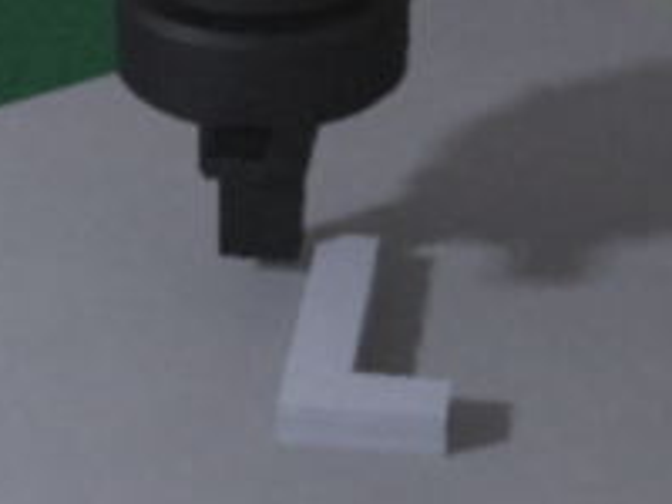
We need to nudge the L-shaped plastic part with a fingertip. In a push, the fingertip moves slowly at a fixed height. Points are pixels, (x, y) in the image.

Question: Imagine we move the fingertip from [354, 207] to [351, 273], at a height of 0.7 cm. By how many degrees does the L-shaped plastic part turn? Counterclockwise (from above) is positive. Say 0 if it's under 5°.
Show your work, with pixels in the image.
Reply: In the image, it goes mostly down.
The center of mass is at [345, 352].
The push's line passes through the center of mass.
Pushing down, through the center of mass, slides it with almost no turn.
Answer: 0
